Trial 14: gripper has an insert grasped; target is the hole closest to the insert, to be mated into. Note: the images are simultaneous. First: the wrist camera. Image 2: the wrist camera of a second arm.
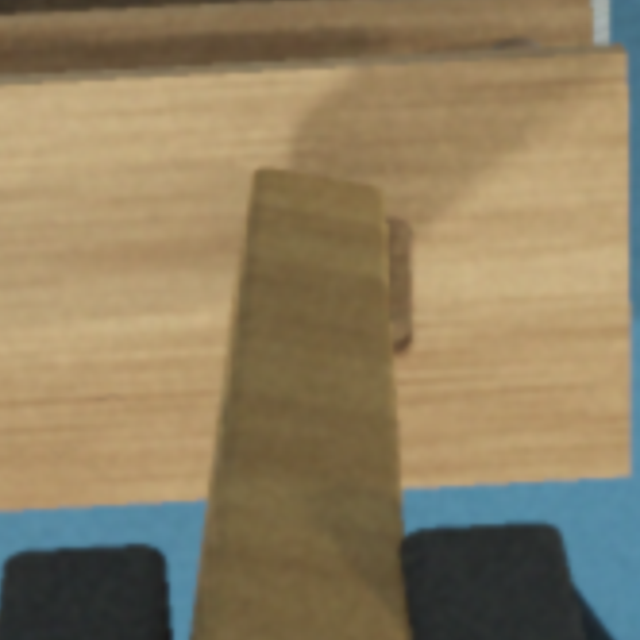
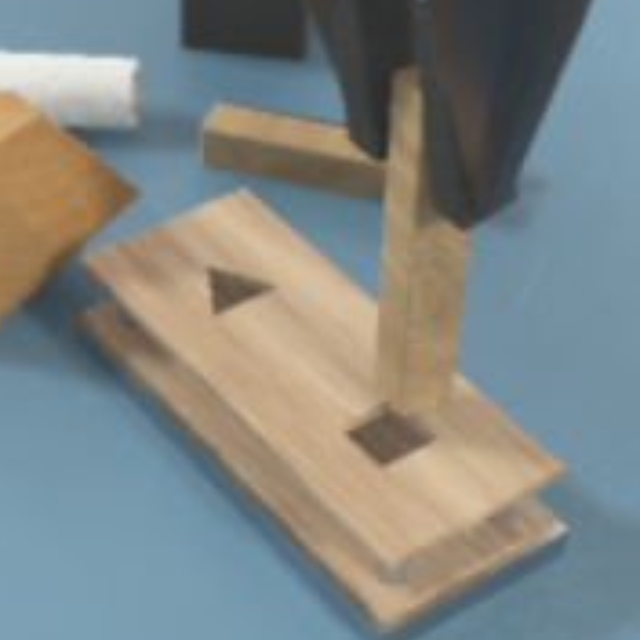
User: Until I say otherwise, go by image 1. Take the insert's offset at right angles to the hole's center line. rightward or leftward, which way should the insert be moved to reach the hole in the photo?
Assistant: rightward
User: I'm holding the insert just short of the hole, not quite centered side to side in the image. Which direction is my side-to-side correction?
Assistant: Rightward.
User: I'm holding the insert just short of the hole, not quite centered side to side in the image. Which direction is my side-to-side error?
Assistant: Leftward.
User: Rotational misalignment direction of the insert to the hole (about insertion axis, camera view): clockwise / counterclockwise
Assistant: clockwise
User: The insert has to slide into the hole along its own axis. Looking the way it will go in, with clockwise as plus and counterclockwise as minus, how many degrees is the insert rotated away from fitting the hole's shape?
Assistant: +12°
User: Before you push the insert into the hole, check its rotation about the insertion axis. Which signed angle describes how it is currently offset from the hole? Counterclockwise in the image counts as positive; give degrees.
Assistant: -12°
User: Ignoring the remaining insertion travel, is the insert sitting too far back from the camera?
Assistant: No.
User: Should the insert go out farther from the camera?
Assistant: Yes
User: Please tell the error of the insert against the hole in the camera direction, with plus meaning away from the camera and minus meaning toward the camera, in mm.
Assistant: -5.8 mm
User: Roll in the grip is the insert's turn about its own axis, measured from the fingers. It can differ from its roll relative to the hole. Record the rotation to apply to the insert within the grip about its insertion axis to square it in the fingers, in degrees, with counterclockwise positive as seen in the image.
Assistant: +12°
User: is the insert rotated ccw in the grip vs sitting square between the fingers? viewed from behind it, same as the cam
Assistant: no
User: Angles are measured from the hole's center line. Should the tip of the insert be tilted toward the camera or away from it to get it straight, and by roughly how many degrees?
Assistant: Toward the camera, 3°
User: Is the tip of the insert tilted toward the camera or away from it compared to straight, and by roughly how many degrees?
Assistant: Away from the camera, 3°
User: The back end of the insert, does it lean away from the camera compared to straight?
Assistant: No
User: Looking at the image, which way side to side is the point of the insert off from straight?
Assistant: Right
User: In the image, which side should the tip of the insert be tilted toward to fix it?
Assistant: Left
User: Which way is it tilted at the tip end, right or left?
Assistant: right
